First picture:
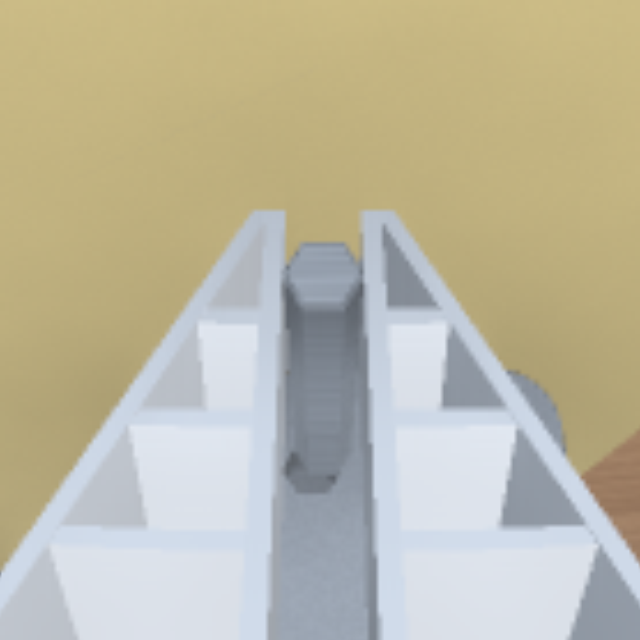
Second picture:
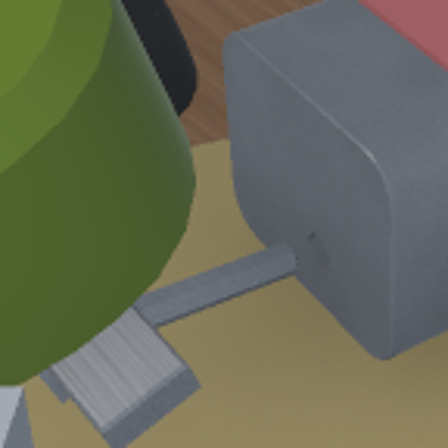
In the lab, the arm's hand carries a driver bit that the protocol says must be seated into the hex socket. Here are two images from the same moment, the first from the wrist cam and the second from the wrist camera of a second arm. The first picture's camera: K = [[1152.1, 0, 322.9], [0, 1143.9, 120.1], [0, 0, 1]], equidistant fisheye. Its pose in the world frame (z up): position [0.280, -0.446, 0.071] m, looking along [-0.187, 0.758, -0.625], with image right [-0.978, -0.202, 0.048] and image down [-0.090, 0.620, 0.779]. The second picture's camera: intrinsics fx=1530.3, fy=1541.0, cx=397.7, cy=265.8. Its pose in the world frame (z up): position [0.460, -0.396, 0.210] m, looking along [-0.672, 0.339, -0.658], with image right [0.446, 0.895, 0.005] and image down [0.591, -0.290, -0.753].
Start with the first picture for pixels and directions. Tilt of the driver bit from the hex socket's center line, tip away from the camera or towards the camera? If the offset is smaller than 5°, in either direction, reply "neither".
away
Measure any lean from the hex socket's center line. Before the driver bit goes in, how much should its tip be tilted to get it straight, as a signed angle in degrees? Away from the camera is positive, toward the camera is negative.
-8°
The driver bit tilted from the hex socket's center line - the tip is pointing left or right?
right
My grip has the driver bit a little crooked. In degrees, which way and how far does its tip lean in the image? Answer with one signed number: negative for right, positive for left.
-2°
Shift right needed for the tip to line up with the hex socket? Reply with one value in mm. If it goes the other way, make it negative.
-1
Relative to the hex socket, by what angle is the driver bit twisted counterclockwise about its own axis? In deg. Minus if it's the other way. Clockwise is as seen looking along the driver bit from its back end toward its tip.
-3
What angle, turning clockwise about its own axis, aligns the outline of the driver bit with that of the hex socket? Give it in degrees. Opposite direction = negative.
-3
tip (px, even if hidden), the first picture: (323, 452)
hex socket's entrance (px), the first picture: (311, 469)
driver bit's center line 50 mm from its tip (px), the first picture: (323, 300)
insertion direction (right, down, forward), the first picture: [-0.06, 0.63, 0.78]
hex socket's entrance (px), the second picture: (318, 250)
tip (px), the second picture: (289, 258)
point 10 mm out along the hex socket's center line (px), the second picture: (274, 269)
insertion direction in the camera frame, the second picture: [0.82, -0.37, 0.43]
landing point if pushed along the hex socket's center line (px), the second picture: (315, 246)
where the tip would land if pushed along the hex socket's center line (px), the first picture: (320, 469)
